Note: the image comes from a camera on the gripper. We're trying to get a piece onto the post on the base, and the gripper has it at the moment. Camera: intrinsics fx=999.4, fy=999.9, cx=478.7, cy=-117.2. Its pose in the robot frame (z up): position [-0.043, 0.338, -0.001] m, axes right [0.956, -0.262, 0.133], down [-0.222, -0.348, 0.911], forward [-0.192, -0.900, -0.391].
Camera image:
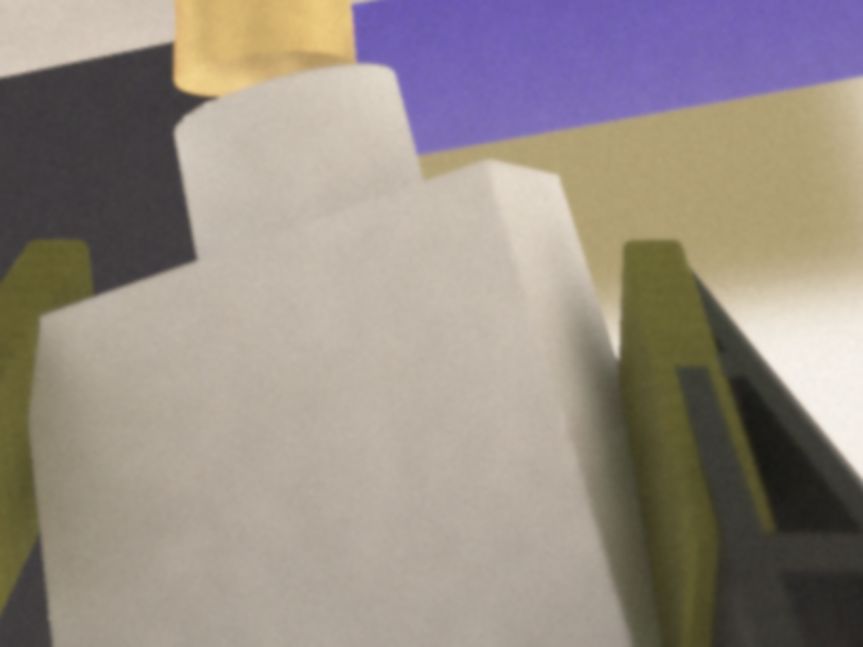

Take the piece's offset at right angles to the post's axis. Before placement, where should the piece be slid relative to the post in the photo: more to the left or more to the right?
It should be slid more to the left.

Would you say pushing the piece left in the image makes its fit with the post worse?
No

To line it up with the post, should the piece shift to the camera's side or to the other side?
the other side

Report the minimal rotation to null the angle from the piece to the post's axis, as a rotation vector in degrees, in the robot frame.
[-3, -9, 0]

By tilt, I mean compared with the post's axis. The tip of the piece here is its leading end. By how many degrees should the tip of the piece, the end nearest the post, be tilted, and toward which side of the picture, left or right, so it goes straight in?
9° to the right

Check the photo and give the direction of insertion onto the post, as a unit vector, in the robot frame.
[0.00, 0.00, -1.00]

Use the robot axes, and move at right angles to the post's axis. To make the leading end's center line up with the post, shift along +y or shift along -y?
-y
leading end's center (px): (287, 103)
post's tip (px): (267, 75)
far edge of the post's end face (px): (269, 94)
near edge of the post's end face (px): (265, 52)
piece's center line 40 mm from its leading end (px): (379, 507)
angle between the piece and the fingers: 54°
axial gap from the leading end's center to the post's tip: 4 mm
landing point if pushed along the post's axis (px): (285, 67)
